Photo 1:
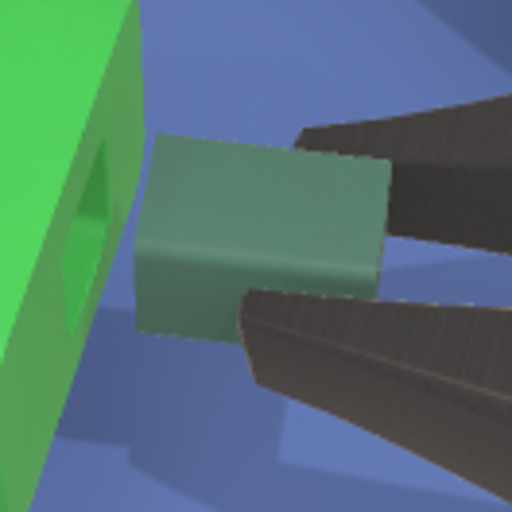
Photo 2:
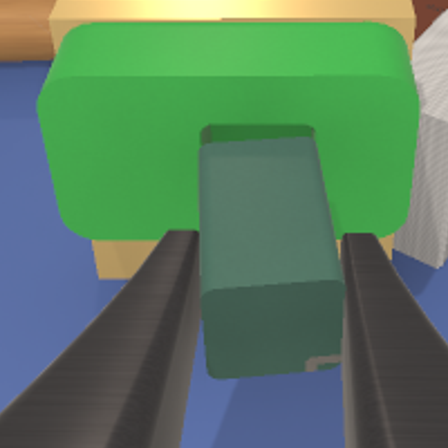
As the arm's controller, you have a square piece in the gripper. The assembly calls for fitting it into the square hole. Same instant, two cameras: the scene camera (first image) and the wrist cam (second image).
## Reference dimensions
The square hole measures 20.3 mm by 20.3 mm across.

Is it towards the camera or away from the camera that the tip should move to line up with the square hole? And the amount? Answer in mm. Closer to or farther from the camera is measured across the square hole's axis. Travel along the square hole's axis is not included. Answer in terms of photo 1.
3.0 mm away
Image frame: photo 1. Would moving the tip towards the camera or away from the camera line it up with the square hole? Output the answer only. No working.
away
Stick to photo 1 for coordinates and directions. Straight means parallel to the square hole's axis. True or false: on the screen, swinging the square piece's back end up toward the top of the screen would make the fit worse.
True
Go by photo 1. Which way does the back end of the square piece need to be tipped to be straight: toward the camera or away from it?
The back end needs to be tipped toward the camera.
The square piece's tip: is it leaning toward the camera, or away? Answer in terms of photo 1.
toward
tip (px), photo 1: [147, 233]
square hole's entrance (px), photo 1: [87, 239]
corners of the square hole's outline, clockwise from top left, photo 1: [104, 133], [110, 226], [69, 343], [61, 254]
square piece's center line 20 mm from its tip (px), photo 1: [298, 251]
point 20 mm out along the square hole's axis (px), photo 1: [233, 269]
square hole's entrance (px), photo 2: [259, 168]
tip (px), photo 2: [258, 184]
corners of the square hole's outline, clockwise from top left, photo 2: [200, 125], [315, 125], [313, 208], [207, 209]
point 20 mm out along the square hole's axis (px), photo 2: [255, 250]
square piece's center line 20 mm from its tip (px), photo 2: [268, 273]
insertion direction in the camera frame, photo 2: [-0.01, -0.57, 0.82]
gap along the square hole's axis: 8.3 mm
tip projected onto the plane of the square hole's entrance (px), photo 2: [259, 153]
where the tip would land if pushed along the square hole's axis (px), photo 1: [86, 221]
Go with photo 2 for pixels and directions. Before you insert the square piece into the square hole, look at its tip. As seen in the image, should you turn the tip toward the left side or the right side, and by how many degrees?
The right side, 6 degrees
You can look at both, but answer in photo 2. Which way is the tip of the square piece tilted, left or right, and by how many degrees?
Left, 6 degrees
